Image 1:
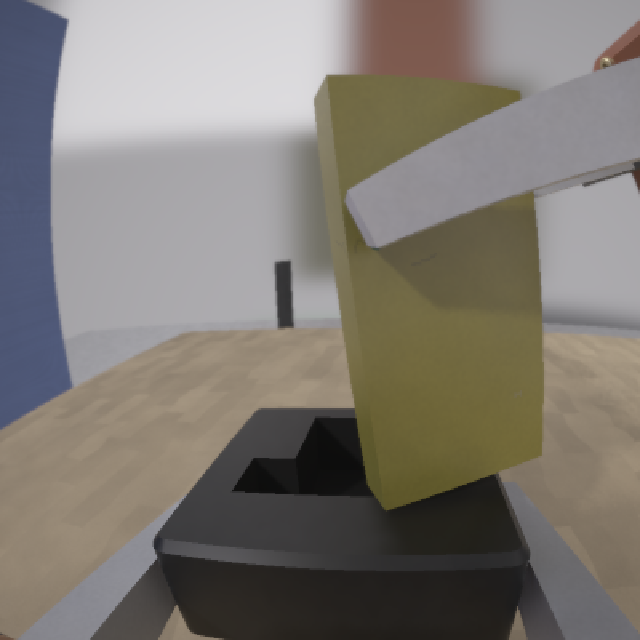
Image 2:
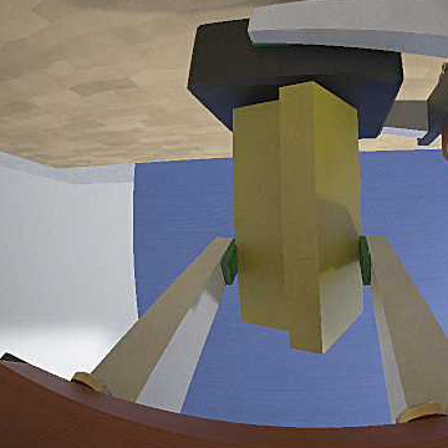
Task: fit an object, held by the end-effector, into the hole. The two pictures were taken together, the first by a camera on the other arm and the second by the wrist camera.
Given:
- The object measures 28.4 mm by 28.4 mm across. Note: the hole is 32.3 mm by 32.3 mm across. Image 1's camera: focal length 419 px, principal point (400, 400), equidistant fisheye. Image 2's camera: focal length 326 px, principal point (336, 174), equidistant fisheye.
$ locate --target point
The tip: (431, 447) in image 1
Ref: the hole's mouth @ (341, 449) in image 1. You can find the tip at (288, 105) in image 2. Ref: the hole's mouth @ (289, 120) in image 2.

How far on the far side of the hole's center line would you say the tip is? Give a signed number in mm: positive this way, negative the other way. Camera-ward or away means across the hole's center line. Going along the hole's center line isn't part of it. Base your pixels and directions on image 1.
-2.8

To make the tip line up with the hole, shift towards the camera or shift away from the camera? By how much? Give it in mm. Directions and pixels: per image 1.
away, 2.8 mm

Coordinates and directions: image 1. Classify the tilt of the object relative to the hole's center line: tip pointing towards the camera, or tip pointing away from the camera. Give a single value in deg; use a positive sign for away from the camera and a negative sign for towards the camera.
0

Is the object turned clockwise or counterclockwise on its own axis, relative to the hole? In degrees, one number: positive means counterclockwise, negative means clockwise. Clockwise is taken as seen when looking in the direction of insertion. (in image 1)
22

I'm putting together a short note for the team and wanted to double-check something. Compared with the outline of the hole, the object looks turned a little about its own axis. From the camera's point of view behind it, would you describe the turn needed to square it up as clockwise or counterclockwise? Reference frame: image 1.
Clockwise
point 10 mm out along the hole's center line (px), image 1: (338, 399)
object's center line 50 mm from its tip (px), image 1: (399, 158)
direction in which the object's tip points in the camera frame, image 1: [0.11, 0.93, 0.34]
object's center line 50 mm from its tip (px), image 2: (295, 294)
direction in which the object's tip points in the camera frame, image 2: [-0.03, -1.00, 0.05]
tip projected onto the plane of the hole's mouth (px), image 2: (288, 100)
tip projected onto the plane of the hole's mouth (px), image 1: (430, 454)

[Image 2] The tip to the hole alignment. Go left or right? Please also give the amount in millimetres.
right, 0.4 mm

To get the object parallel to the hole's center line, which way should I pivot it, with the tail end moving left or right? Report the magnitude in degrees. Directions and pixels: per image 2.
left, 1°
